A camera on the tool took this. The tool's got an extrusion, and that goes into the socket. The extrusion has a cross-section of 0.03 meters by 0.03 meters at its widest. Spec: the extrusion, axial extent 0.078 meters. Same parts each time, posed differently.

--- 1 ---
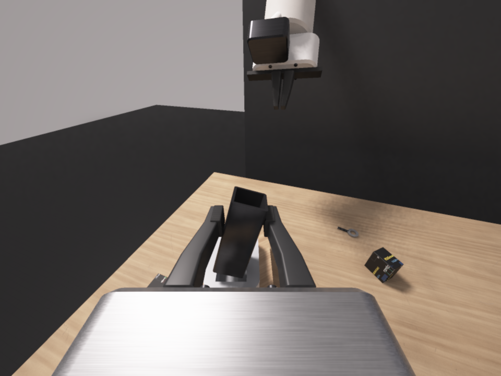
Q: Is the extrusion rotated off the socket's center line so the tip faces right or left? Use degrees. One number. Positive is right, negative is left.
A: -17.0
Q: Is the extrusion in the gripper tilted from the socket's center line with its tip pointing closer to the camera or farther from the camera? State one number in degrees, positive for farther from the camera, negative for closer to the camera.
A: -6.9
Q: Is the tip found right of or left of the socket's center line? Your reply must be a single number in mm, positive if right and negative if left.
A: -2
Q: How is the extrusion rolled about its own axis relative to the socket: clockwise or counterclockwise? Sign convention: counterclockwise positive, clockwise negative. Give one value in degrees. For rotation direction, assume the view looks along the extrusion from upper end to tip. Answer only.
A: -3.0
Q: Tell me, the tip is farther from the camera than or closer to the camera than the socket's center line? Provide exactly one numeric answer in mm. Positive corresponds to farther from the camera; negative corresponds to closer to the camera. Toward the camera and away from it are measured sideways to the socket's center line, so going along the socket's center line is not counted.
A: 1
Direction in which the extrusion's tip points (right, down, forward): [-0.26, 0.87, 0.41]
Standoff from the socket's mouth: 6 mm

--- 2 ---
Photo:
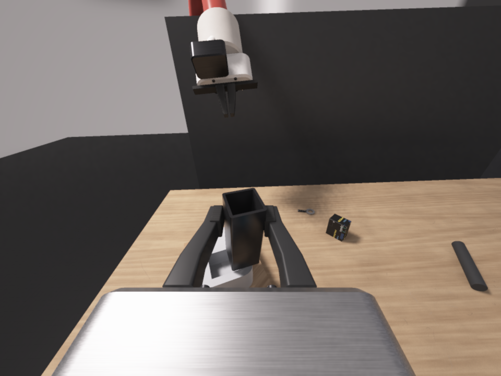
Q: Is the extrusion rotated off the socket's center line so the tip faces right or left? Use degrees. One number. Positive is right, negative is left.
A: -2.9
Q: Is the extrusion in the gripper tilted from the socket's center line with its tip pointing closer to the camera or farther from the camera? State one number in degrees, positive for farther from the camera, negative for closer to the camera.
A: 7.9
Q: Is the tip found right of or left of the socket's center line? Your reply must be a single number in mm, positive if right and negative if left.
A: 21
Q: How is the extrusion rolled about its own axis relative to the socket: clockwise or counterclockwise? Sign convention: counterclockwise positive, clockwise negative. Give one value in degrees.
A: -0.6
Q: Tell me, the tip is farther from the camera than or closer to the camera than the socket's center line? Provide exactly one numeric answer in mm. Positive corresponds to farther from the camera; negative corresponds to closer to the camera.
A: 2
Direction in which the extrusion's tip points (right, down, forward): [-0.05, 0.79, 0.61]
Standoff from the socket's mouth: 4 mm

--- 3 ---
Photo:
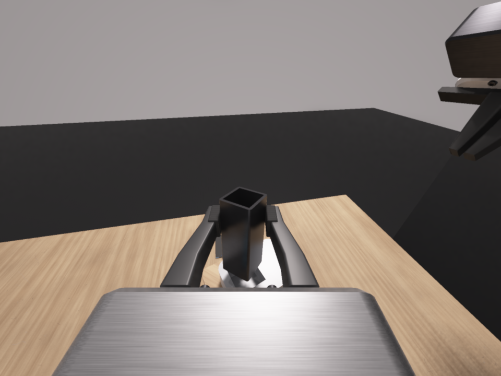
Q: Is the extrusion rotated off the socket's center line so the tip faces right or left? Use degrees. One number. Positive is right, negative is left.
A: -2.3
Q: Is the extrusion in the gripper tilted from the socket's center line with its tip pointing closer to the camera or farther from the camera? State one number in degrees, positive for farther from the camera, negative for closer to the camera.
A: -9.9
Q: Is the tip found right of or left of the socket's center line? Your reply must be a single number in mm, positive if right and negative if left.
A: -3
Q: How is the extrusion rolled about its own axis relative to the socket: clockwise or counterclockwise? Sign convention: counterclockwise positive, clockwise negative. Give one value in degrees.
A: 29.2
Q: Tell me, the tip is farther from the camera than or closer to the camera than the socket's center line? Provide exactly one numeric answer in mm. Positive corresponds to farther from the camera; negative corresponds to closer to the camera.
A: 4
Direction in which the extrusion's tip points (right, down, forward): [-0.03, 0.90, 0.43]
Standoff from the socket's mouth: 12 mm

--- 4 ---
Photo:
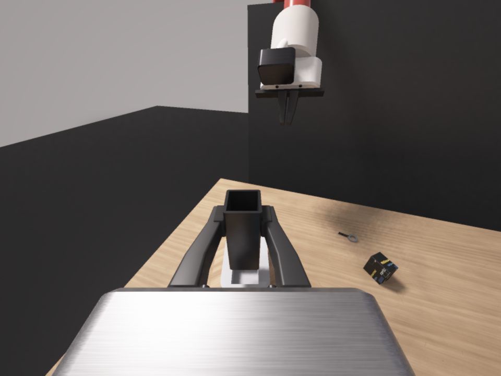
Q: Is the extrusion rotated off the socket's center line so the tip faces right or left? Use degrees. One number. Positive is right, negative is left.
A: 0.0
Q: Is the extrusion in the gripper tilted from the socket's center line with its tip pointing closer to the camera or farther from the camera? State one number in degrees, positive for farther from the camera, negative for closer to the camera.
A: 0.0
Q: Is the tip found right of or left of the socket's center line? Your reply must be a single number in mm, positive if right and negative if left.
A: 0
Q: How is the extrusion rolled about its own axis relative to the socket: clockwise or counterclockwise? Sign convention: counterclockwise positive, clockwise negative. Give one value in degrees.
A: 0.0
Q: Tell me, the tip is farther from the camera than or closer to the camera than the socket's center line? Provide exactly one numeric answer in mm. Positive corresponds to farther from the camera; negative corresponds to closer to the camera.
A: 0
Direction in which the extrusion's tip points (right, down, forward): [0.00, 0.81, 0.58]
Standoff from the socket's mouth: 28 mm
